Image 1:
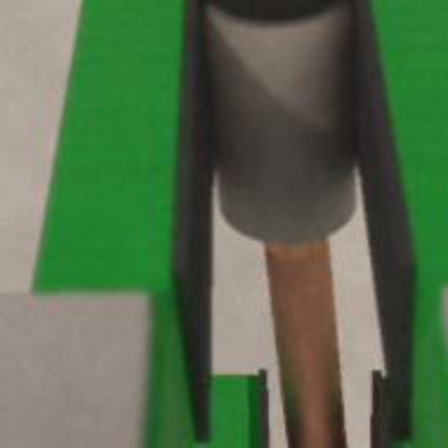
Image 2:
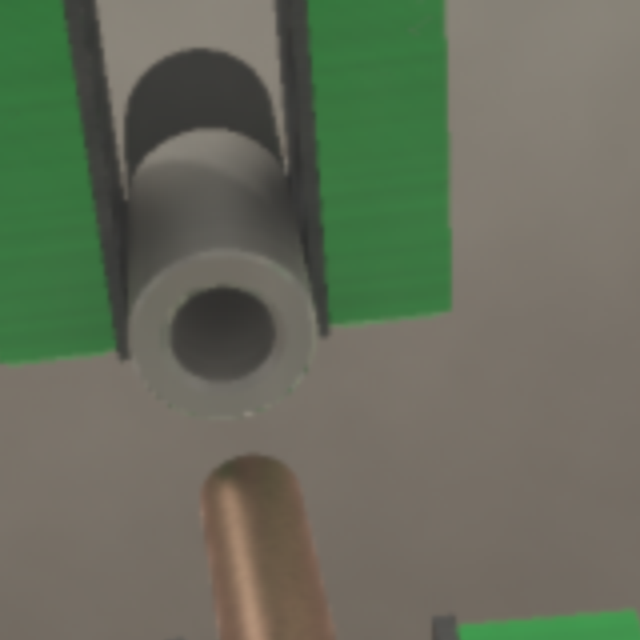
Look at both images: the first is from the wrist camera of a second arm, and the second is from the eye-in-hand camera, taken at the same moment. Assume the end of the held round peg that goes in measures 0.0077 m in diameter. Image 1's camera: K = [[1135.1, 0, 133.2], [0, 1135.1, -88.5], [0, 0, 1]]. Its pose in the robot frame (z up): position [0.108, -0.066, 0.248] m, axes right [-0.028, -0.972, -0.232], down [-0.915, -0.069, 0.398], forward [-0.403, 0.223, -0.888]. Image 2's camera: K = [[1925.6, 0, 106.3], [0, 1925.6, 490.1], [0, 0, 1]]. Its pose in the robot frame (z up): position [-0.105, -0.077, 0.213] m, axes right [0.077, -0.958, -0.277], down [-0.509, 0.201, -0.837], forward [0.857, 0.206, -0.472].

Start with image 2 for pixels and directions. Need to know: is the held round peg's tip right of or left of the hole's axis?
Right

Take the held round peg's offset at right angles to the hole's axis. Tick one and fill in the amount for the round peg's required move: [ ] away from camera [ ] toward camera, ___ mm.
Toward camera, 7.6 mm

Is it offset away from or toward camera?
Away

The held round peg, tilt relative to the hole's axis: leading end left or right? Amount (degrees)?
2° left
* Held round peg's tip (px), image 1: (295, 236)
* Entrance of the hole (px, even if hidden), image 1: (287, 200)
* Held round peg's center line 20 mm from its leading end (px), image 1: (308, 362)
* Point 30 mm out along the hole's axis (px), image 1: (298, 404)
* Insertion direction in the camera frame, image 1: [-0.10, -0.90, -0.42]
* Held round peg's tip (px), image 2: (250, 499)
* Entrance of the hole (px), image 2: (222, 339)
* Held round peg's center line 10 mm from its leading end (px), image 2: (264, 573)
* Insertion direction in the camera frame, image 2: [0.00, -0.52, 0.85]
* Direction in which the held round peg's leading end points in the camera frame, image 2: [-0.04, -0.52, 0.85]
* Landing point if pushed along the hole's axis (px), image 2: (241, 423)
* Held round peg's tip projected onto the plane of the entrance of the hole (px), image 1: (291, 155)
